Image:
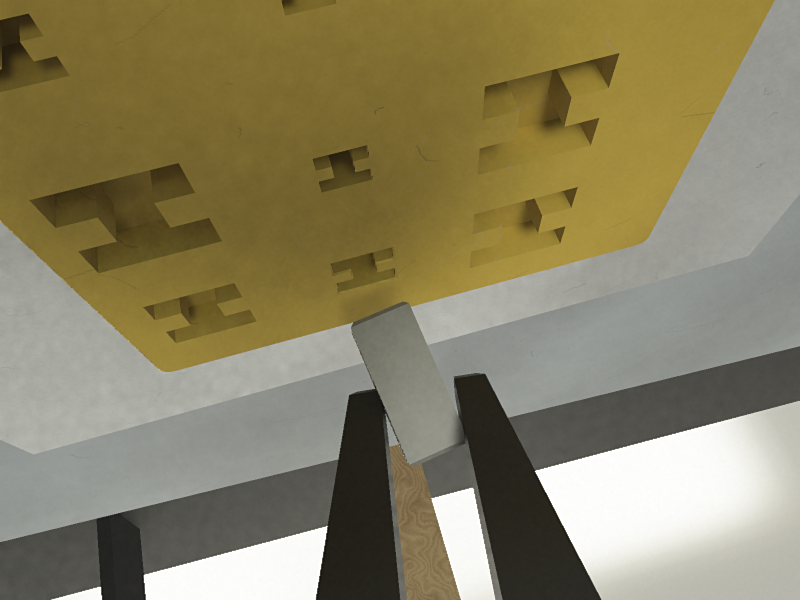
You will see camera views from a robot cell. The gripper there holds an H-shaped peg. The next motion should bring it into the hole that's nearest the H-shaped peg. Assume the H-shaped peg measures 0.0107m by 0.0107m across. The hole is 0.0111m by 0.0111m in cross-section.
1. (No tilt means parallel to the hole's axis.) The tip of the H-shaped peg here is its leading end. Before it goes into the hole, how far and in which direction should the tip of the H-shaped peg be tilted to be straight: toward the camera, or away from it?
20° away from the camera
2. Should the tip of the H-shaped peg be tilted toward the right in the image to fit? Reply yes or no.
yes
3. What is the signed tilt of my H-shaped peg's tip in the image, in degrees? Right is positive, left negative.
-7°
